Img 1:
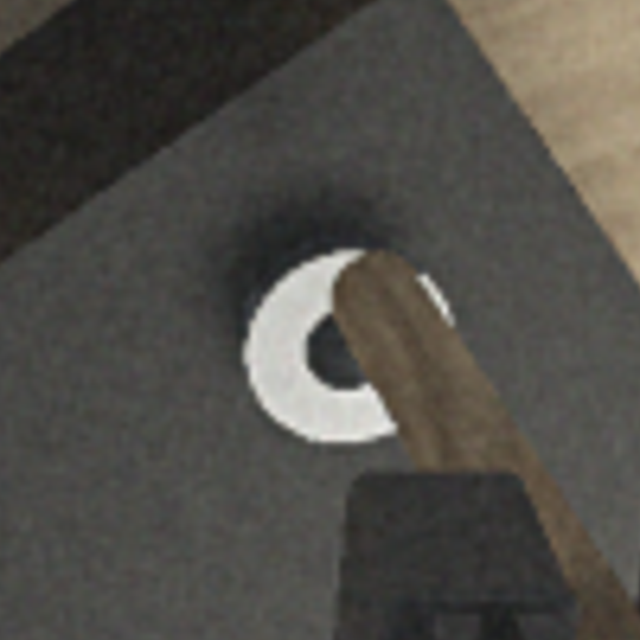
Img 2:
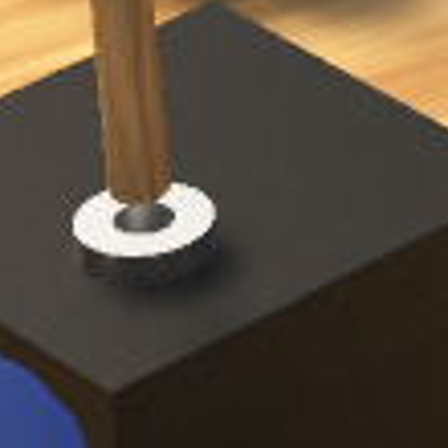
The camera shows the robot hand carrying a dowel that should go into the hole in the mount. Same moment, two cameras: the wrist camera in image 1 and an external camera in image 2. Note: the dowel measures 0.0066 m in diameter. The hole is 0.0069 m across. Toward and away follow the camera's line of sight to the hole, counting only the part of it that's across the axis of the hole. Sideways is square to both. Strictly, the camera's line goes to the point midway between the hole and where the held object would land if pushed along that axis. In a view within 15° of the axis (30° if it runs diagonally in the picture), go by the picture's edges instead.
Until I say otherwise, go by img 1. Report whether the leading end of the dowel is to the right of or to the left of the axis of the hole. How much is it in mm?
Right, 3.2 mm
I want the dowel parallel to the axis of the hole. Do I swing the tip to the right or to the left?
Right
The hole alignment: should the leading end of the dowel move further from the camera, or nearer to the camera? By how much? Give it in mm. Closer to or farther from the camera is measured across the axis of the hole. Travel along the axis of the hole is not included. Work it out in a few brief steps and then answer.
Img 1: tip at (375, 295), hole at (349, 348)
Img 2: tip at (139, 187), hole at (143, 218)
Let g be the gap along the axis, d the offset away from img 1's camera, and s the offset to the right in img 1
s ≈ 3.2 mm
In img 1 it looks -2.8 mm out along the axis: 0.4 g + 0.91 d - 0.02 s = -2.8
In img 2 it looks 3.3 mm out along the axis: 0.86 g + 0.47 d - 0.21 s = 3.3
Solving: g = 8.2 mm, d = -6.6 mm
Answer: Further, 6.6 mm
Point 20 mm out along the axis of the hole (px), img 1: (393, 457)
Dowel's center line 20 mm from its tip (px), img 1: (433, 393)
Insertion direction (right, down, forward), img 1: [0.02, -0.46, 0.89]
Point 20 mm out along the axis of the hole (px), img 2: (133, 57)
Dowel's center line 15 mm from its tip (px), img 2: (128, 68)
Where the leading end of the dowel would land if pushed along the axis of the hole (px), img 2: (144, 254)
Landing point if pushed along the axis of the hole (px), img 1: (357, 255)
